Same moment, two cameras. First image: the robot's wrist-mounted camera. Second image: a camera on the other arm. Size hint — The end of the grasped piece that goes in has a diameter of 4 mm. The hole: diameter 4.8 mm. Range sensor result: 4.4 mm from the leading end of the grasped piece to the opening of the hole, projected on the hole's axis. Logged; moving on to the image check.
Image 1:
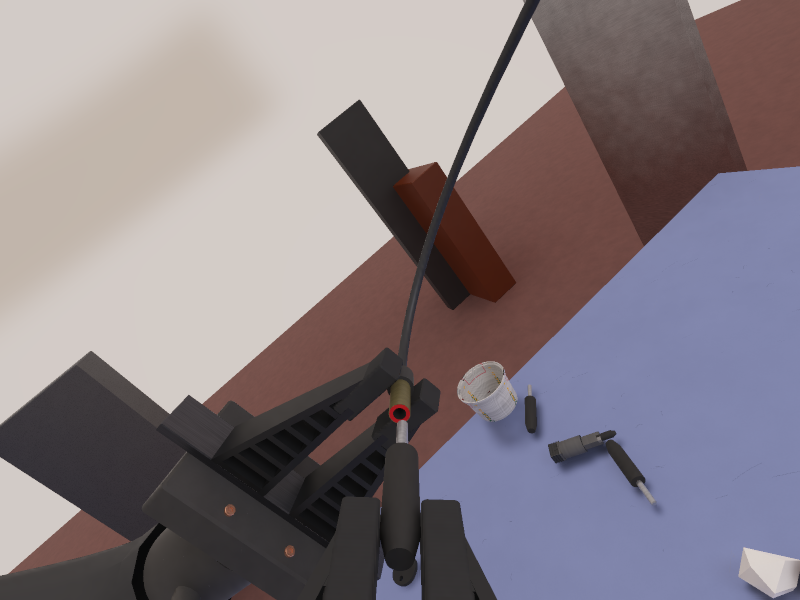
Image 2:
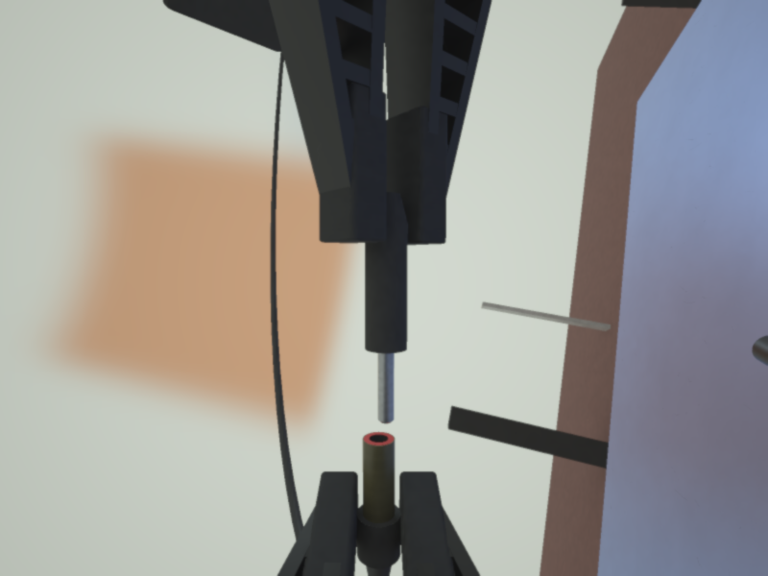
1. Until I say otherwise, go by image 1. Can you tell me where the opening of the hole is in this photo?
(399, 413)
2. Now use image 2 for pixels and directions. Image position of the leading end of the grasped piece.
(386, 421)
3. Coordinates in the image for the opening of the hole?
(378, 438)
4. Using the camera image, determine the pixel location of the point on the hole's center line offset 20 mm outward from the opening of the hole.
(378, 358)
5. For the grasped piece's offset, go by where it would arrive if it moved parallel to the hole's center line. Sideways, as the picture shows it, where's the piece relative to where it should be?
Too far right
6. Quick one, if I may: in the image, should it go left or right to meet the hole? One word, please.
left
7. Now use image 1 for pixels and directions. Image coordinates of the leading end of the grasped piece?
(402, 424)
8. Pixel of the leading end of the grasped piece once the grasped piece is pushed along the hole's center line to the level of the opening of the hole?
(402, 417)
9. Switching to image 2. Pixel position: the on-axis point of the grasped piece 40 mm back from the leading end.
(386, 257)
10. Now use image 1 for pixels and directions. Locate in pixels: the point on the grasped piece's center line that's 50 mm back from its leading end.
(400, 541)
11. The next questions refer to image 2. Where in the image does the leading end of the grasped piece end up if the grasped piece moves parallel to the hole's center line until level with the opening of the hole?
(385, 439)
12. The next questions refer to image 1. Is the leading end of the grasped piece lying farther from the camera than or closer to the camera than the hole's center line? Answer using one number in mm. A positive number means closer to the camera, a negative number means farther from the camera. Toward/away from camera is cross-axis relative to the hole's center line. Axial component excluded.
-1.4
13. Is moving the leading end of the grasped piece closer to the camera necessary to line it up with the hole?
Yes
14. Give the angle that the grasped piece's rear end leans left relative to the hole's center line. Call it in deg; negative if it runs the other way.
0
